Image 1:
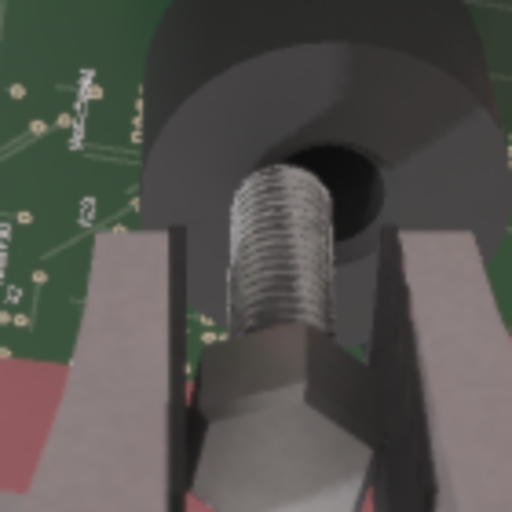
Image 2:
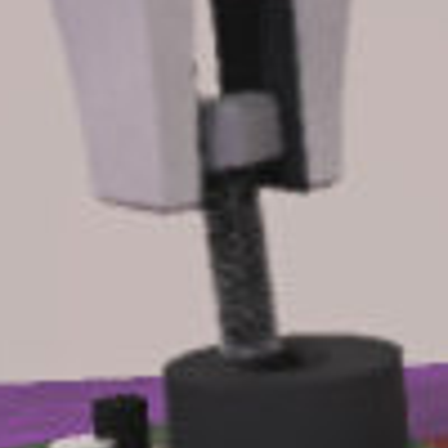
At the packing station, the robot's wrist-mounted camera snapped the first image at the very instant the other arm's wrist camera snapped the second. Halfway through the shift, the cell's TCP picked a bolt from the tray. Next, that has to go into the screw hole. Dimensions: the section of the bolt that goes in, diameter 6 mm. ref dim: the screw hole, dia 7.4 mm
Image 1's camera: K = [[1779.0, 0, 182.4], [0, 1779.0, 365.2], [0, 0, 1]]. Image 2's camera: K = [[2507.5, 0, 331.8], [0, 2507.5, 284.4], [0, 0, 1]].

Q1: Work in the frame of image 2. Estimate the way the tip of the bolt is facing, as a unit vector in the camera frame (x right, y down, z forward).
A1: [0.12, 0.97, 0.19]

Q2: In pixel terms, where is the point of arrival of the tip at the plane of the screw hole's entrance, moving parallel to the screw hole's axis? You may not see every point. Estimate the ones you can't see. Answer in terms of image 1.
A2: x=280, y=192

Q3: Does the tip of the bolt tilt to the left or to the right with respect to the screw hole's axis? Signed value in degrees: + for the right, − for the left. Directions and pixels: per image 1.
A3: 2.3

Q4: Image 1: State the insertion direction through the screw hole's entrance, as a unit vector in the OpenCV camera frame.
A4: [0.00, -0.65, 0.76]

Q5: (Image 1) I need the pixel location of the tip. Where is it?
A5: x=281, y=204

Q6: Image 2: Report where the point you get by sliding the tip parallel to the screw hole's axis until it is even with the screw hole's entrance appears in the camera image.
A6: x=252, y=363

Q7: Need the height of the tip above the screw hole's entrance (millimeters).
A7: 1.2 mm

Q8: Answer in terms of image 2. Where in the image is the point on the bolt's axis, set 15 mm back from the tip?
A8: x=229, y=192

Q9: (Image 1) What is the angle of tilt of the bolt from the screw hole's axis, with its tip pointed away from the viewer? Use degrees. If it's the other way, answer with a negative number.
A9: 1.6

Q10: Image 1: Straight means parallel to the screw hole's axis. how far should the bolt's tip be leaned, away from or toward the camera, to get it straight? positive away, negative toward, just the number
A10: -1.6°

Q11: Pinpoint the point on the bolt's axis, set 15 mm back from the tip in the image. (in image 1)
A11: x=281, y=362

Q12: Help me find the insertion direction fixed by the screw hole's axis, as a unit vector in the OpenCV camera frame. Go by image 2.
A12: [0.08, 0.98, 0.18]

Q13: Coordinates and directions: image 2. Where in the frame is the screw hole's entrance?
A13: x=282, y=359

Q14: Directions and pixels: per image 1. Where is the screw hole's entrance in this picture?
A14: x=325, y=205

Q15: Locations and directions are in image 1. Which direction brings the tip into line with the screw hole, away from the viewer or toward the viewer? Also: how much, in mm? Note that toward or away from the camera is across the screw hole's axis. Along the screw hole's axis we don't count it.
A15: Away, 1.3 mm

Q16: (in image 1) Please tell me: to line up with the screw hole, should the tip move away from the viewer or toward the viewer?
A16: Away

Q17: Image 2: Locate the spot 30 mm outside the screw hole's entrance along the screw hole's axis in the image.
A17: x=256, y=39

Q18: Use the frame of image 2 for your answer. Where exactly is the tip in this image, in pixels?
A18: x=251, y=350

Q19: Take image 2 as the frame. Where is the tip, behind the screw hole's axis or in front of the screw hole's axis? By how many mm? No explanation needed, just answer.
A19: In front, 0.6 mm

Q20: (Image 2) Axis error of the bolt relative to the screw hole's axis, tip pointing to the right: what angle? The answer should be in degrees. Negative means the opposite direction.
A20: 2.8
